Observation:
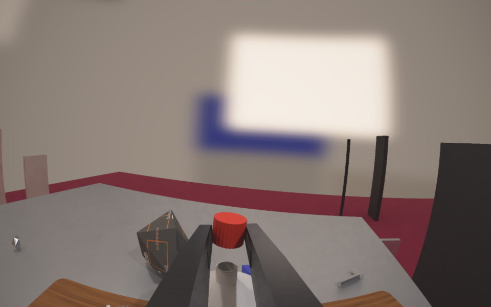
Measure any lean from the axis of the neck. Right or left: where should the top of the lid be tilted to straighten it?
left
